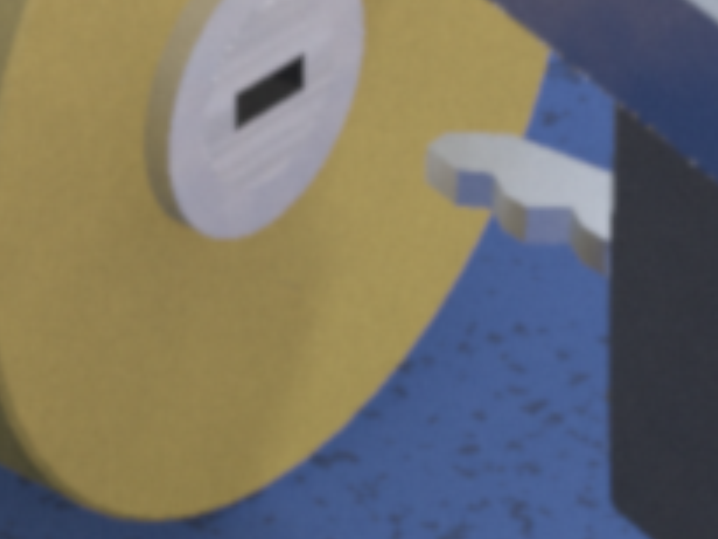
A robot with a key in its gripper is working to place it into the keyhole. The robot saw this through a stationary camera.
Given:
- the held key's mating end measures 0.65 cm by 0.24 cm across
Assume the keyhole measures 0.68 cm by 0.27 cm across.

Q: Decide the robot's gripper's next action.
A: It's lined up and straight, so guide it straight in.
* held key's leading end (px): (435, 157)
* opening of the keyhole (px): (269, 91)
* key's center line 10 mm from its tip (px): (574, 213)
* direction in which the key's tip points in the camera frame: [-0.82, -0.24, 0.51]
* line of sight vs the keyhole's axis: 57°
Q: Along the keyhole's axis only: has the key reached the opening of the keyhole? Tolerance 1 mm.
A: no
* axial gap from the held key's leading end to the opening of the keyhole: 12.6 mm
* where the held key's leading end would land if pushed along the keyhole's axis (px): (269, 91)
